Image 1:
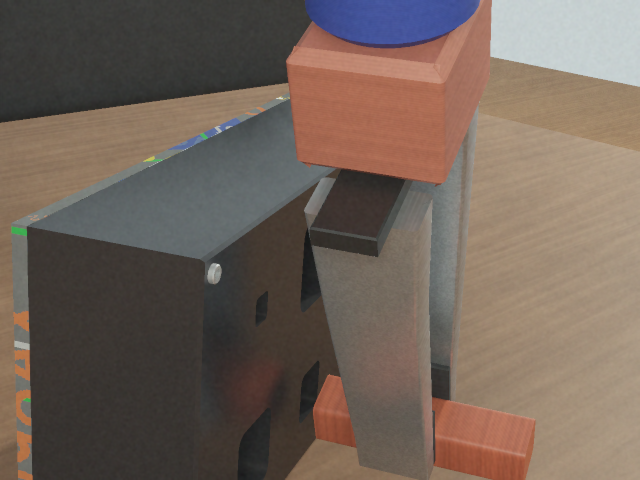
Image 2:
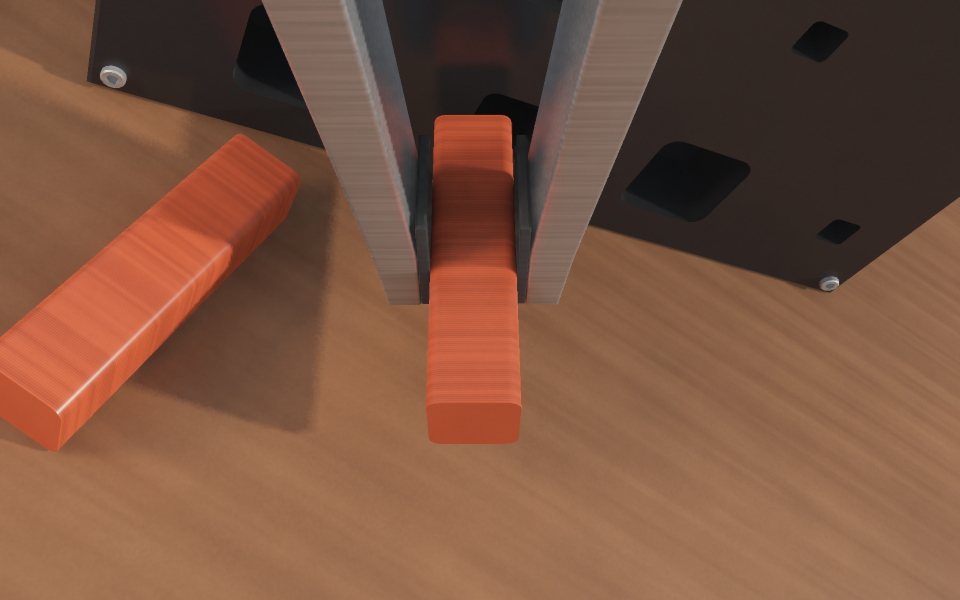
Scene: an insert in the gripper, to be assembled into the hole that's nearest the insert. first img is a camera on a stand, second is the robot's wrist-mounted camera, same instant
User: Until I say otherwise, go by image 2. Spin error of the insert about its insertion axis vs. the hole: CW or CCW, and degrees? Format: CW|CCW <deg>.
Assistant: CCW 23.7
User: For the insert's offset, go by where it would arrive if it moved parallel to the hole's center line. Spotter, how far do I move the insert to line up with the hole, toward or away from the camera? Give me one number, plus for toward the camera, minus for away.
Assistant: -4.3 mm
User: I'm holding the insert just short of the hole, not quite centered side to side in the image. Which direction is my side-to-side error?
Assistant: Leftward.
